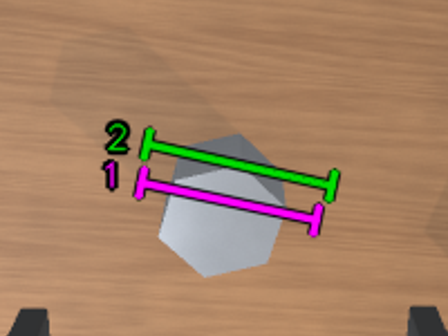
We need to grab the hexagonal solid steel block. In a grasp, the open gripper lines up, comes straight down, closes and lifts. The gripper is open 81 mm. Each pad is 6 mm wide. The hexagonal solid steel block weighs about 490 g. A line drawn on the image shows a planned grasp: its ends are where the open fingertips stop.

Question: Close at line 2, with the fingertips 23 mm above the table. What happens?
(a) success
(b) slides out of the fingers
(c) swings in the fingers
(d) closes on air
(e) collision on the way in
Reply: b
